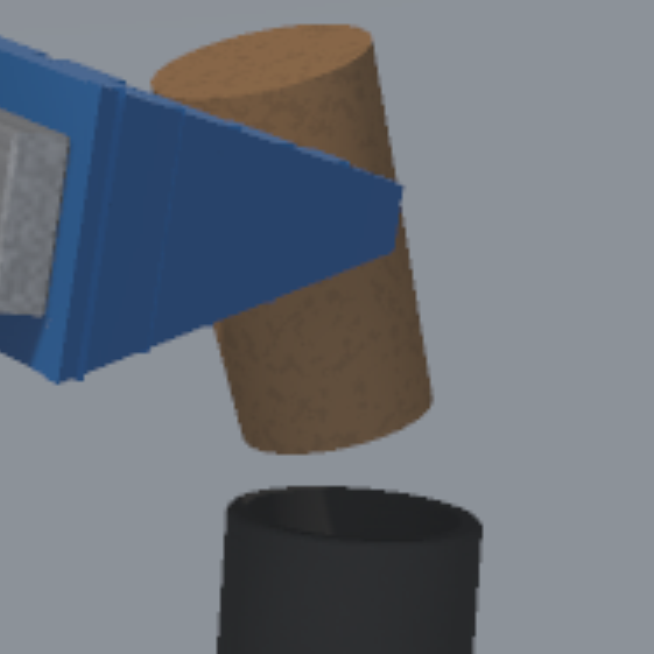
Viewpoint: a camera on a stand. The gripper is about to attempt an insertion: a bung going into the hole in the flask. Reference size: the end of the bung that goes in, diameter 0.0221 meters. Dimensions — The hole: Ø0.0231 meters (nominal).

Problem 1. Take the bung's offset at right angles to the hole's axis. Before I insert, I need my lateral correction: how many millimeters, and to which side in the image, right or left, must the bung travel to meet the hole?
3 mm, right
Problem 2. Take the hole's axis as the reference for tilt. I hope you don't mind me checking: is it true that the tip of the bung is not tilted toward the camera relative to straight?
Yes
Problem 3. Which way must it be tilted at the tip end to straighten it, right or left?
left
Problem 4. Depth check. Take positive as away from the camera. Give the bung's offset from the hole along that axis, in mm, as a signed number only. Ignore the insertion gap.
-6
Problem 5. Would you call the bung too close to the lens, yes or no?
Yes
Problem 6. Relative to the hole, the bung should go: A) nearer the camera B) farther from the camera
B
